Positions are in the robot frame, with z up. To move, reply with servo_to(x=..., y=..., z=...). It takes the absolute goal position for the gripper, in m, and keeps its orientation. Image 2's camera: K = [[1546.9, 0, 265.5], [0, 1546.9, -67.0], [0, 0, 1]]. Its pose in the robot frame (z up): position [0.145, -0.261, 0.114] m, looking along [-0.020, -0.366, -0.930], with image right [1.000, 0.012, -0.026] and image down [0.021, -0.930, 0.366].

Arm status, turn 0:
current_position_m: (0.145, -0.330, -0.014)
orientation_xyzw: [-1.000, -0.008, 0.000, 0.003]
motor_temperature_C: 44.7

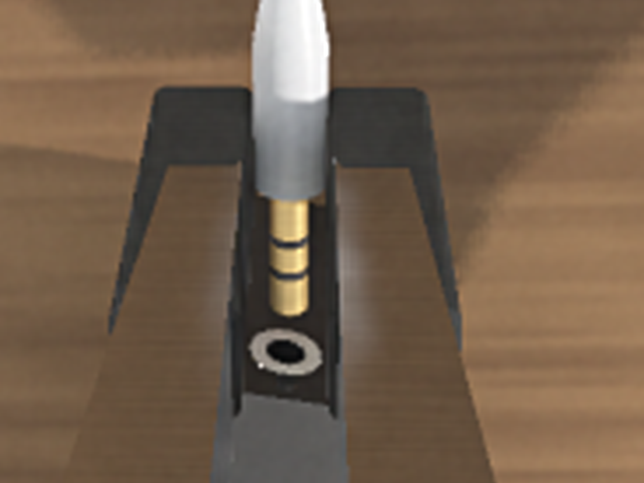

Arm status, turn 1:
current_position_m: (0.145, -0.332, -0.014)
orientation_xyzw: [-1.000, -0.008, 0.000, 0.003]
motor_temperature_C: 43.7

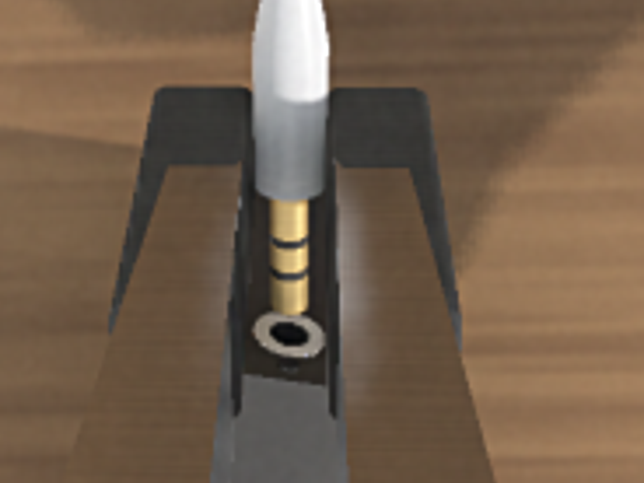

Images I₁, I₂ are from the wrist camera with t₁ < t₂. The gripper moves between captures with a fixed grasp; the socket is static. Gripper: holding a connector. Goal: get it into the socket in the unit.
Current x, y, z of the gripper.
(0.145, -0.332, -0.014)
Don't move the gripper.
servo_to(x=0.145, y=-0.332, z=-0.014)
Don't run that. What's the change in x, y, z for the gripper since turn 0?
(0.000, -0.002, 0.000)
